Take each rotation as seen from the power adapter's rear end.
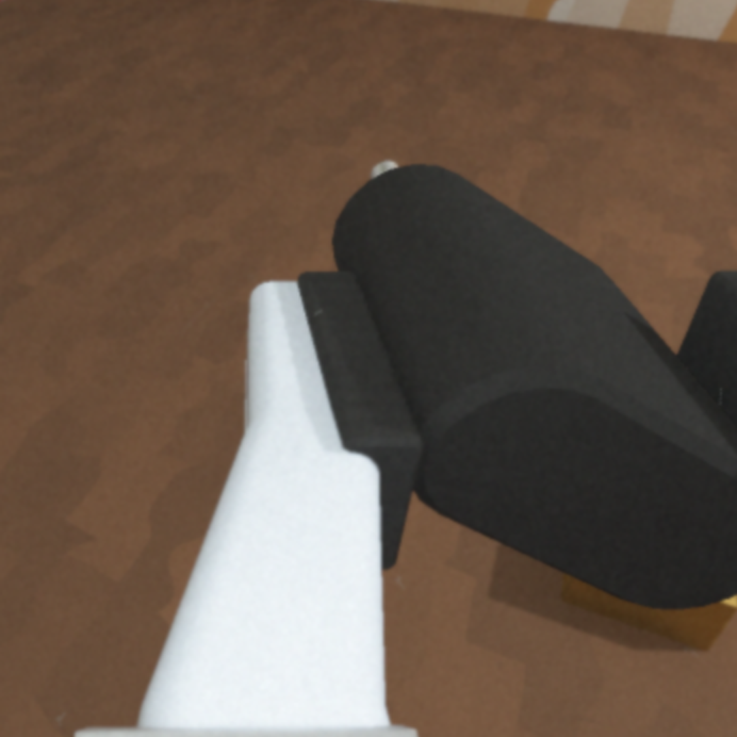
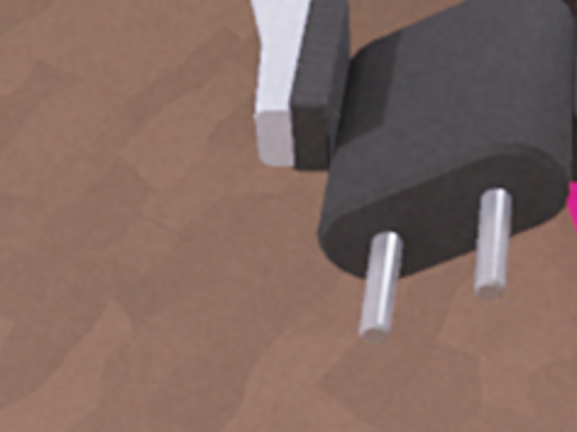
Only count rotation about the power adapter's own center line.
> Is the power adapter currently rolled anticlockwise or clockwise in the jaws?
Clockwise
